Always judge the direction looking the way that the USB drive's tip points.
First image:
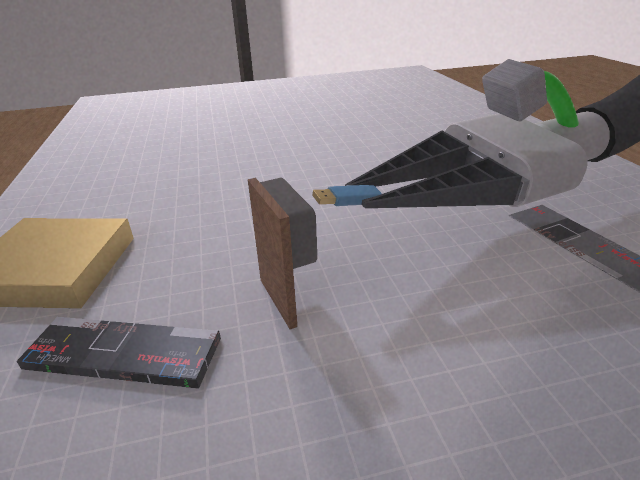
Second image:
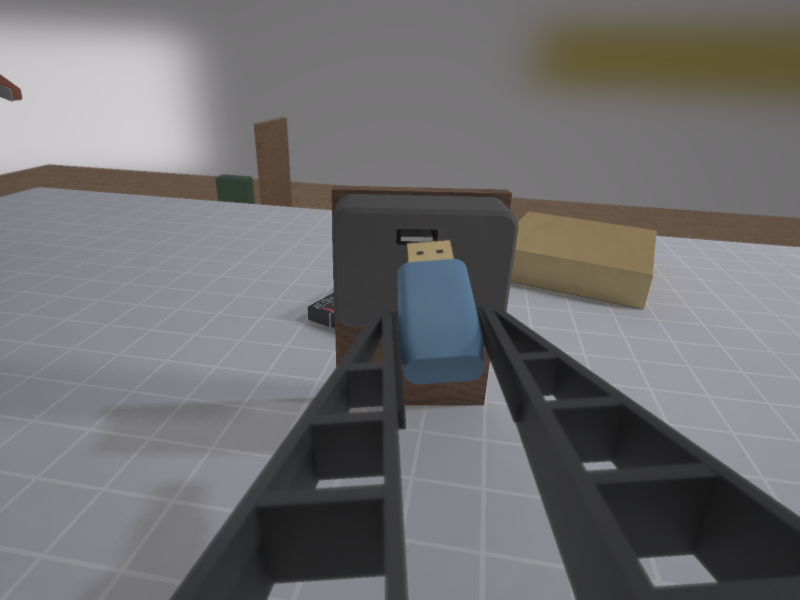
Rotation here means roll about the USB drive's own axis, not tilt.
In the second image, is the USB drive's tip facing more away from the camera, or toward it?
away
